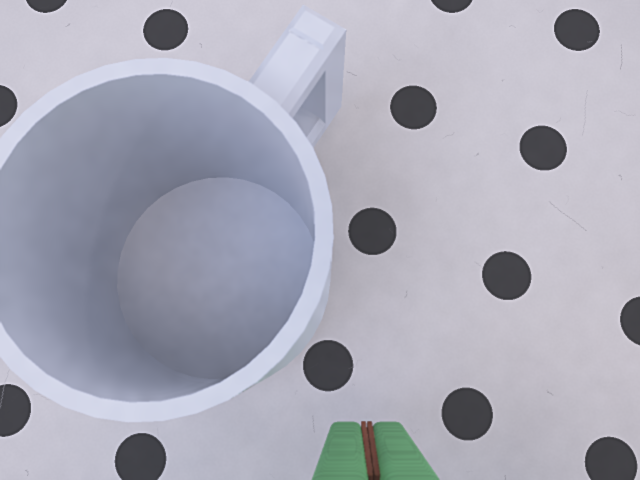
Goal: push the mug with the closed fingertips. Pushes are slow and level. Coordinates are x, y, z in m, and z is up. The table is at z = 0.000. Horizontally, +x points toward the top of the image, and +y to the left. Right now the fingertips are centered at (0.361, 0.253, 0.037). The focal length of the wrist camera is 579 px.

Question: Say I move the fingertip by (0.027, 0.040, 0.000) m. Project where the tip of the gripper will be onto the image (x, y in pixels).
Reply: (211, 332)

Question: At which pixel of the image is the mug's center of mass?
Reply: (211, 243)

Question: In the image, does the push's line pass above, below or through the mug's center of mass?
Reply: Below it

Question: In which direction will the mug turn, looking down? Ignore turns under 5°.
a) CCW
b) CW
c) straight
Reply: b

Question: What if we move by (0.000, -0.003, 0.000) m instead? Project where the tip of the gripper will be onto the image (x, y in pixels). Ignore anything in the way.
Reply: (377, 442)

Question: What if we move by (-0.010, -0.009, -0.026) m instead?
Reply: (391, 463)
